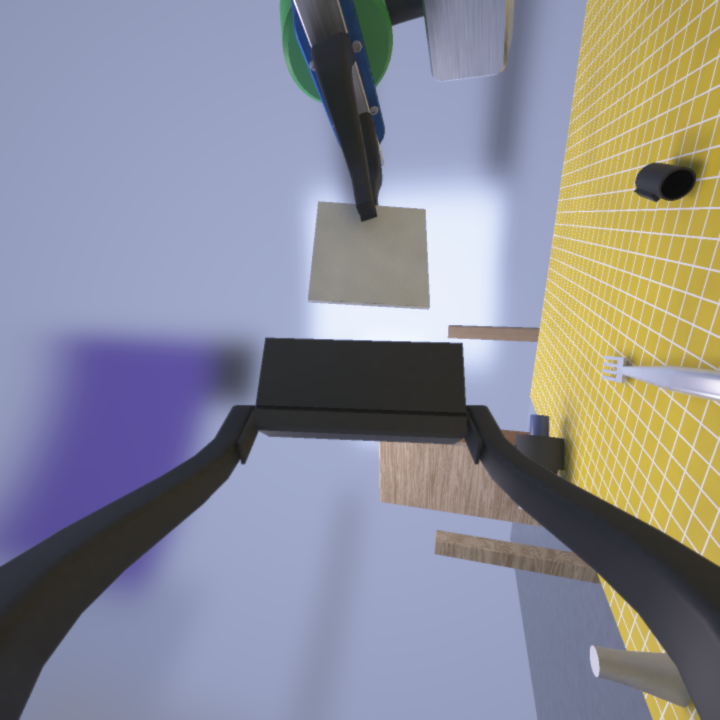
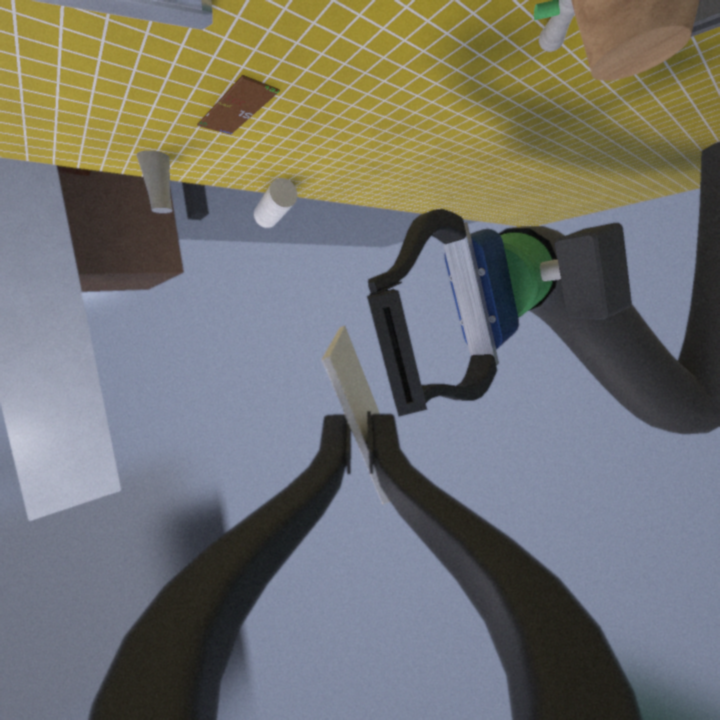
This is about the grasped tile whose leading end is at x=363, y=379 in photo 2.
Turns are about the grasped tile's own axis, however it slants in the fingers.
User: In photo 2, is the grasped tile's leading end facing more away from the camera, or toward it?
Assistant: away
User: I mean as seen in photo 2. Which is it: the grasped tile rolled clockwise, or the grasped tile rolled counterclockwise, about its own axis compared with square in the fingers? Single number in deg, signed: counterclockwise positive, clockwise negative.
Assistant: 20
